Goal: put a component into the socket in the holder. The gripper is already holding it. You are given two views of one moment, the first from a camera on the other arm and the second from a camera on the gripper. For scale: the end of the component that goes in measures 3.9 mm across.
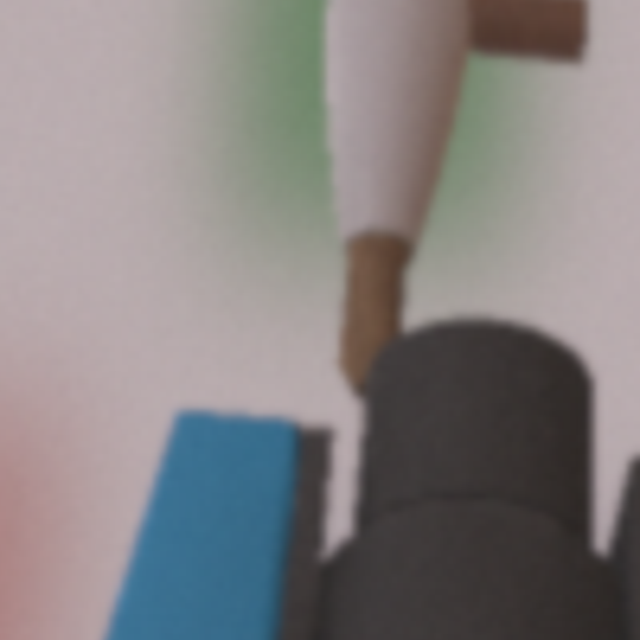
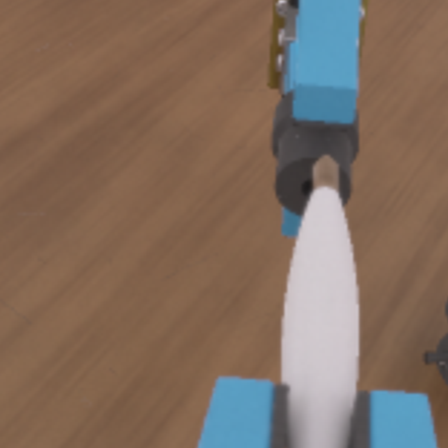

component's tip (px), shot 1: [366, 392]
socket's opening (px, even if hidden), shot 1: [480, 387]
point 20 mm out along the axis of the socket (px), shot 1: [492, 141]
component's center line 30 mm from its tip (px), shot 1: [398, 41]
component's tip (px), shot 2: [326, 159]
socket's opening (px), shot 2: [313, 188]
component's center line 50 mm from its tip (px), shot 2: [319, 375]
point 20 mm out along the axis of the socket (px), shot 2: [309, 263]
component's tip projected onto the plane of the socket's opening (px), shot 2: [326, 159]
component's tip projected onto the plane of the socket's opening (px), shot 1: [365, 394]

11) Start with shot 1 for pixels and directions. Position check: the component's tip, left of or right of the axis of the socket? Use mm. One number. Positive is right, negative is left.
-7

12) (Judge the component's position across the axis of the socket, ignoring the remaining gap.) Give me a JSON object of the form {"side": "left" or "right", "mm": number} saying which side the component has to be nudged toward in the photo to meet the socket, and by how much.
{"side": "right", "mm": 7}

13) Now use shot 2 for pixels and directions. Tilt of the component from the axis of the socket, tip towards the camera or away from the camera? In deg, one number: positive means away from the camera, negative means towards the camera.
0
